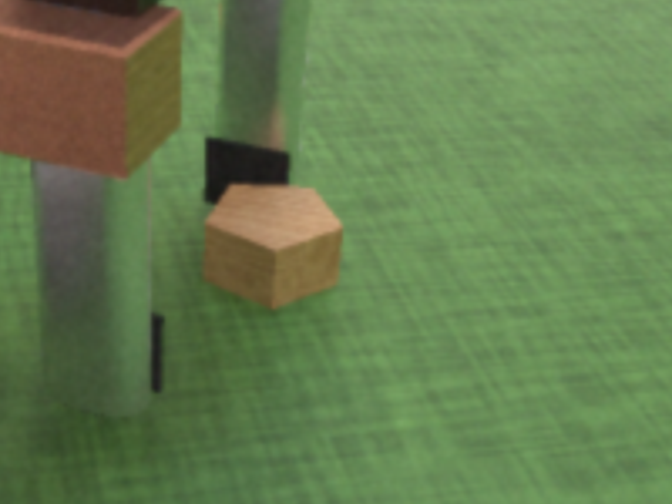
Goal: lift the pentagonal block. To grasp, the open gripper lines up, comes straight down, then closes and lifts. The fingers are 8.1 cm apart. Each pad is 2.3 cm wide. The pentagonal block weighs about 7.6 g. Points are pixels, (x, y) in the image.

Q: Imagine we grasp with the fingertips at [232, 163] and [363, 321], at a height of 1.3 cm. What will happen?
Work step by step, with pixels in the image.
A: Way in: clear.
The fingers overlap it by 0.4 cm from their tips.
Width at the pads: 3.3 cm
Once gripped, the pads press on it head-on.
Weight: about 7.6 g
Center of mass: [271, 242], 0.3 cm horizontally from the middle of where it's gripped
The pads can hold that.
Answer: It's held firmly, and lifts cleanly.
